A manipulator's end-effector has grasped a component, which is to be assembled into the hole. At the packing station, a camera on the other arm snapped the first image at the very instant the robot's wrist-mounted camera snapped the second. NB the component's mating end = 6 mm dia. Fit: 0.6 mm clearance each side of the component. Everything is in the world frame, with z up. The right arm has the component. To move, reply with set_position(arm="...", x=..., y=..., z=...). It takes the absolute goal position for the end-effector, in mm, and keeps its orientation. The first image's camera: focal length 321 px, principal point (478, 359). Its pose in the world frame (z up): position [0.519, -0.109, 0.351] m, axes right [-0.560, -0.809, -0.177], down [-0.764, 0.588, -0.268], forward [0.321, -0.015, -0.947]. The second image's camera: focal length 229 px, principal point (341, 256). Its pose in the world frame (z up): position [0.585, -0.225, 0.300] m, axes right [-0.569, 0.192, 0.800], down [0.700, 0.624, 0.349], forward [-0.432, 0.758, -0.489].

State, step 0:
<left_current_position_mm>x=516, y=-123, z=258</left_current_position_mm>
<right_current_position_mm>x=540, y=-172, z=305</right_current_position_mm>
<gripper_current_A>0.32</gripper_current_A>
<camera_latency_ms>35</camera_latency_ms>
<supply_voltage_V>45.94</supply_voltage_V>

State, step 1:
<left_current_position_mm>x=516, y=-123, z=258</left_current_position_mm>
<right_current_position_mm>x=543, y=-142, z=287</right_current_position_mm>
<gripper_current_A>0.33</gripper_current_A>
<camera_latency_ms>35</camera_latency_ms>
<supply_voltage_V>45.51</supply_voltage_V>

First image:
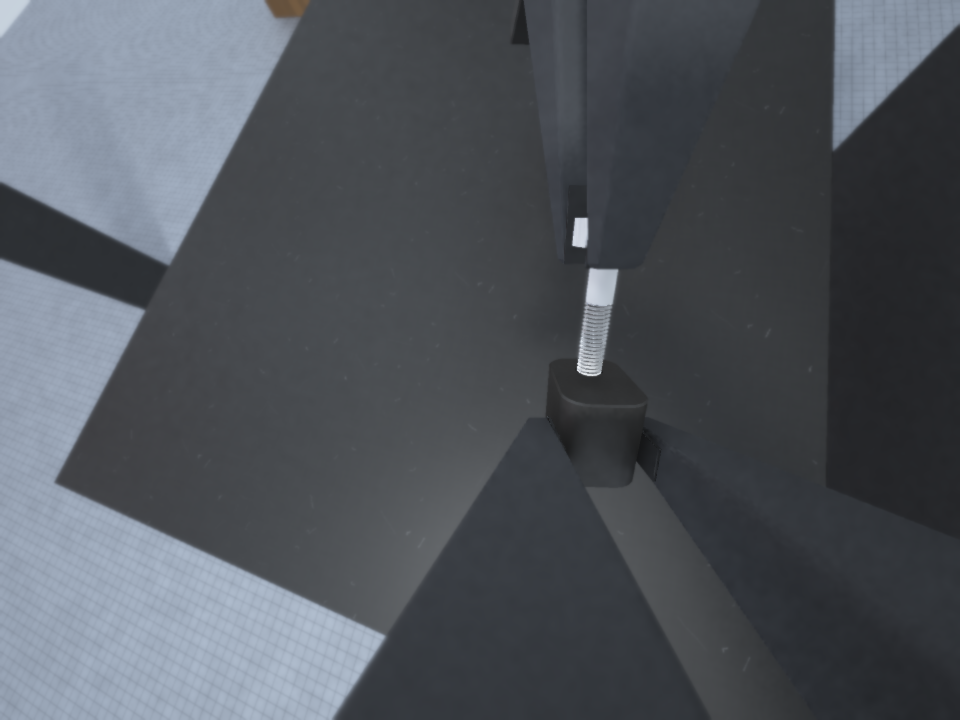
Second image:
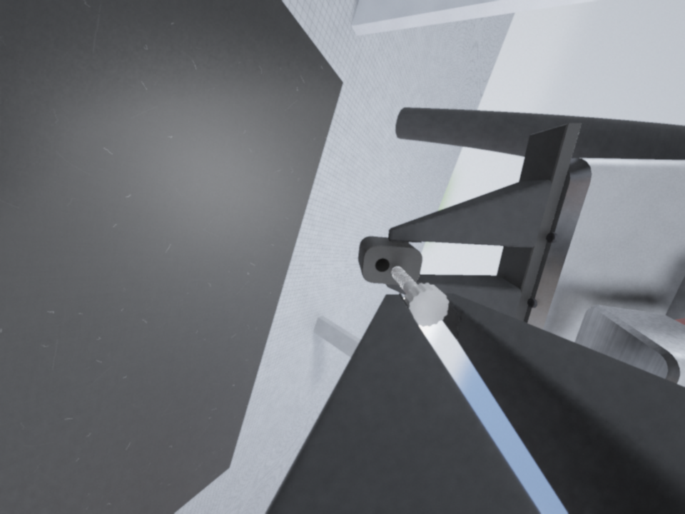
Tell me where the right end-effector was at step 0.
x=540, y=-172, z=305

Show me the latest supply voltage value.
45.51 V

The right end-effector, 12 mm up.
set_position(arm="right", x=543, y=-142, z=299)
